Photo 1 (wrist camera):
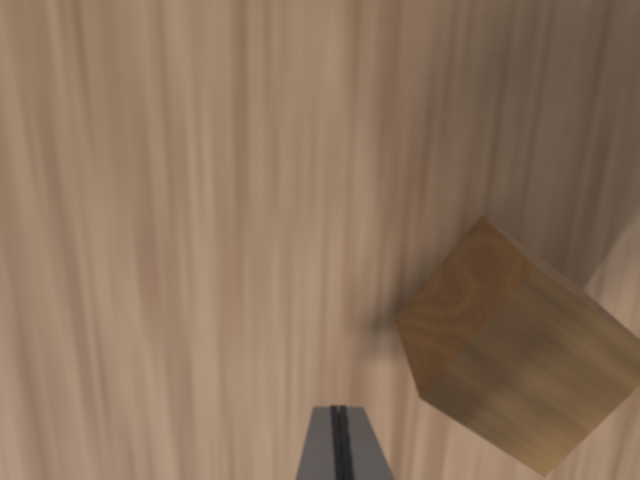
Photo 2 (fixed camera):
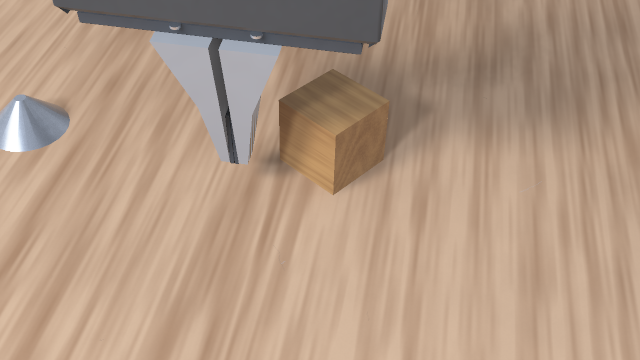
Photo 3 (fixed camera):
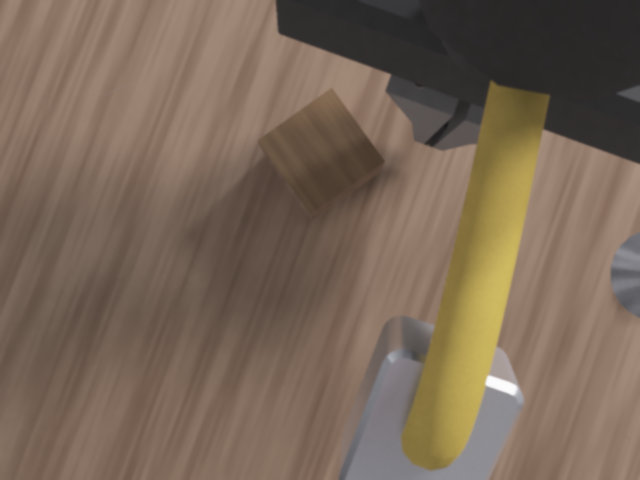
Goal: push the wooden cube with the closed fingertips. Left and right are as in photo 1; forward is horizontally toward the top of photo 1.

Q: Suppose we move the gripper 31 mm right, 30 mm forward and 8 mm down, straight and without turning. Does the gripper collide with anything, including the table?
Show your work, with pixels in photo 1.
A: Path of the gripper's tip: [337, 418] to [450, 305]
Height above the table: 17 mm to 9 mm
After 17 mm, a finger hits the wooden cube at [442, 411].
Answer: Yes.
